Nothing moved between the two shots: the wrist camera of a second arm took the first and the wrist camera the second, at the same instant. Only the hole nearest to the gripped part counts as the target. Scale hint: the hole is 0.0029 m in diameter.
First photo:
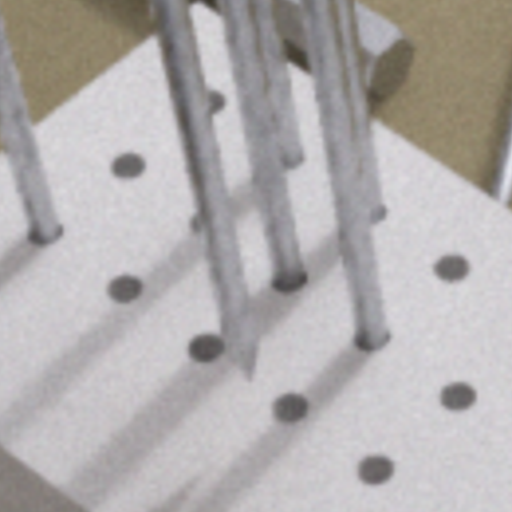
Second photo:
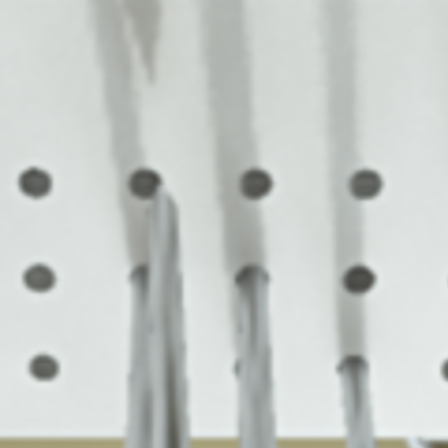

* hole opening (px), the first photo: [289, 407]
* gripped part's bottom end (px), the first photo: [249, 380]
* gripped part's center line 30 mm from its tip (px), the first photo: [185, 79]
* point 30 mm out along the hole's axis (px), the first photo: [233, 128]
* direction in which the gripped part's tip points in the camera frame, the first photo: [0.00, 0.56, 0.83]
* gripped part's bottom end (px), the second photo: [161, 186]
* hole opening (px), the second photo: [145, 183]
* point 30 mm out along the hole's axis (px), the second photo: [139, 393]
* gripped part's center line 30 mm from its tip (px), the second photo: [170, 411]
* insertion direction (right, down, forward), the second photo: [0.00, -0.66, 0.75]
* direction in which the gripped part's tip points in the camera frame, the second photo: [-0.03, -0.68, 0.74]
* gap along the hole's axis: 4.2 mm
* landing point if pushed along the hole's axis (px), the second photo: [162, 160]
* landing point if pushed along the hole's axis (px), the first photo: [257, 415]
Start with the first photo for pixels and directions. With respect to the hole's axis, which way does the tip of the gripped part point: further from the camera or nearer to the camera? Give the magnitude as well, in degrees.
nearer, 2 degrees
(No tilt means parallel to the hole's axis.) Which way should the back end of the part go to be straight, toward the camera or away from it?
Toward the camera, by 2°.
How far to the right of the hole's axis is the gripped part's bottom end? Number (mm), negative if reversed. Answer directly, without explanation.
-2.5
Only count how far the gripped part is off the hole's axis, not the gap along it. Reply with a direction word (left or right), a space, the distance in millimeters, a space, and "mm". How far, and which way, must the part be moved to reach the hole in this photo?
right 2.5 mm
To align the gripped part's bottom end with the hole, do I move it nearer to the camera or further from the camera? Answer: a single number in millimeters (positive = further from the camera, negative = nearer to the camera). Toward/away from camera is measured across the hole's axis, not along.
0.1
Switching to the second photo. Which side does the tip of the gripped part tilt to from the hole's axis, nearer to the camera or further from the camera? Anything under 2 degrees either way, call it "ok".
ok
